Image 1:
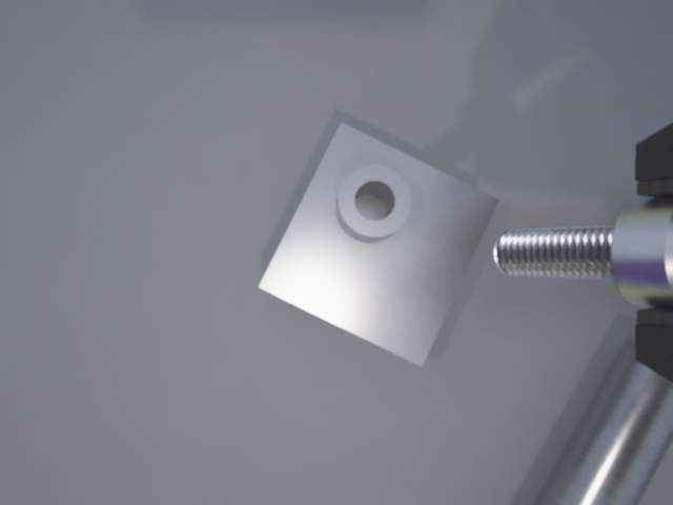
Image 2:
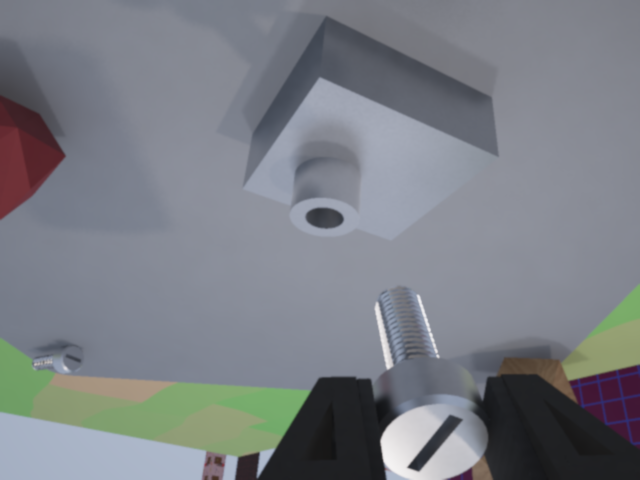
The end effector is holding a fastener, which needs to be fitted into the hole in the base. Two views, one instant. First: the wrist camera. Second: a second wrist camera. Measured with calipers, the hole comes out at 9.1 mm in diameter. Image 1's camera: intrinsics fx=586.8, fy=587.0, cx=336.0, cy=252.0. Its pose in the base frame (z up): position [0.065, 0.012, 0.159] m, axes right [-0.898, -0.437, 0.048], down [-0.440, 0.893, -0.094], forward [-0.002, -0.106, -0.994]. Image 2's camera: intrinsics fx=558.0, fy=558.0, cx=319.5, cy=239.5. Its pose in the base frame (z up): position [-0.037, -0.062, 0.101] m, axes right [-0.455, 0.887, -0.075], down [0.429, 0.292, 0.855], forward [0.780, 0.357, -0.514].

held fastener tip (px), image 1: (507, 252)
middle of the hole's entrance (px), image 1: (374, 200)
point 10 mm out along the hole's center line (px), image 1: (380, 191)
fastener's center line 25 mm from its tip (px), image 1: (652, 252)
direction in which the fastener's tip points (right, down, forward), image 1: [-0.56, 0.00, 0.83]
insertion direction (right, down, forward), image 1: [-0.05, 0.09, 0.99]
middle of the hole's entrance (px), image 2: (324, 218)
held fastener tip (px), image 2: (397, 303)
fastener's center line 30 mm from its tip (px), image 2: (431, 436)
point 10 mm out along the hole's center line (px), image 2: (321, 255)
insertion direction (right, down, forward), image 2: [0.07, -0.85, 0.51]
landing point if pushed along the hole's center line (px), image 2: (397, 170)
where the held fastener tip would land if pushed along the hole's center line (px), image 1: (462, 264)
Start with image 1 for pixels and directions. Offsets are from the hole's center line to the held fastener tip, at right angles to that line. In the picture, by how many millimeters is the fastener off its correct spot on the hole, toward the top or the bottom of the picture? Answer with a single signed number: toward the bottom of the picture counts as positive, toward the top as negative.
+14 mm
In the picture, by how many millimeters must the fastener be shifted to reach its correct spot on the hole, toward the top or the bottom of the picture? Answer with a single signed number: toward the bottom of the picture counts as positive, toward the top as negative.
-14 mm
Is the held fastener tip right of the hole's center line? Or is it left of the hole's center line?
right
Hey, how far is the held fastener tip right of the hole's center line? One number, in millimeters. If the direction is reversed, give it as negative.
20
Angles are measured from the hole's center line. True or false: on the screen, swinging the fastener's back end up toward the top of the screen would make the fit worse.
False
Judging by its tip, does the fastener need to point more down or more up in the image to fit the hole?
down
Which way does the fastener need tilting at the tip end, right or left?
Right
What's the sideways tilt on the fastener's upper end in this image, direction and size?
Right, 31°
